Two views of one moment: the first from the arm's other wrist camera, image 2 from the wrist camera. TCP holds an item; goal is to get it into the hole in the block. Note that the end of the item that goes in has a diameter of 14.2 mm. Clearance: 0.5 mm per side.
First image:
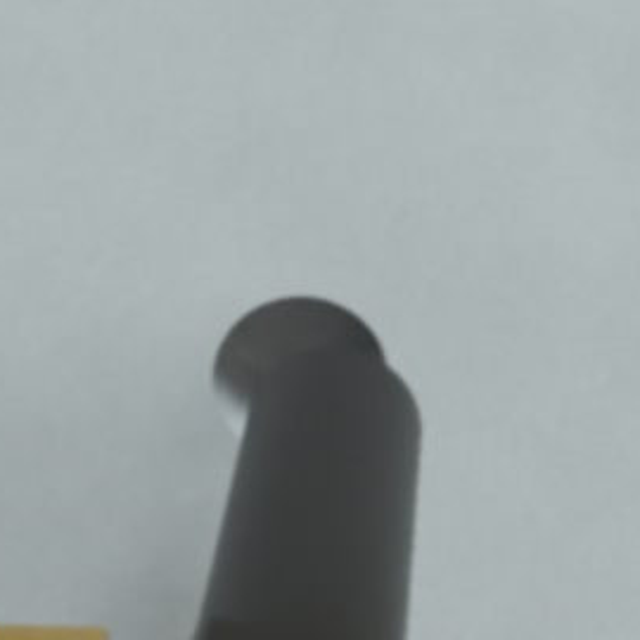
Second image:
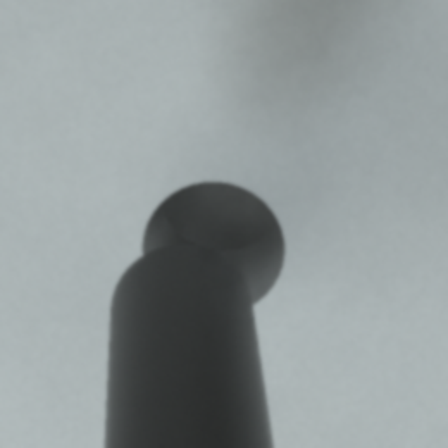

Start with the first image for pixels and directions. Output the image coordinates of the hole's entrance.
(300, 379)

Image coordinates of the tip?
(335, 418)

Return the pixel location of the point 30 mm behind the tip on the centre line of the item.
(309, 589)

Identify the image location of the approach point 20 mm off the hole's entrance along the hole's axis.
(304, 477)

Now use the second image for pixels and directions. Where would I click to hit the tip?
(181, 303)

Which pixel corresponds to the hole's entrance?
(213, 249)

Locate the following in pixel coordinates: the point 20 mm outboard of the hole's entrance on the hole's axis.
(201, 326)

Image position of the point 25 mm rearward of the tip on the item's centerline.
(187, 414)

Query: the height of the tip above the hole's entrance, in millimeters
11.2 mm

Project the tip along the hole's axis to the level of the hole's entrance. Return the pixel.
(189, 260)

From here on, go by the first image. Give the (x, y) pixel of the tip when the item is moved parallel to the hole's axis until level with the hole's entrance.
(331, 366)

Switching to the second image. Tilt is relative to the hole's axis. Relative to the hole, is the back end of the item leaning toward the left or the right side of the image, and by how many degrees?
Toward the right side, 5 degrees

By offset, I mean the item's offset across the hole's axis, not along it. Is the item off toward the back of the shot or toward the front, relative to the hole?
Toward the back

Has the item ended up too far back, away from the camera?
Yes

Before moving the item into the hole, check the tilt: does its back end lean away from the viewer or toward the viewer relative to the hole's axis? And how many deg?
Toward, 1 degree

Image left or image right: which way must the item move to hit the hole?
Image right

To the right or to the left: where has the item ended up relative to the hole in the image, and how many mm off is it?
To the left, 2.4 mm

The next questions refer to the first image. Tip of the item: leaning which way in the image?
Right
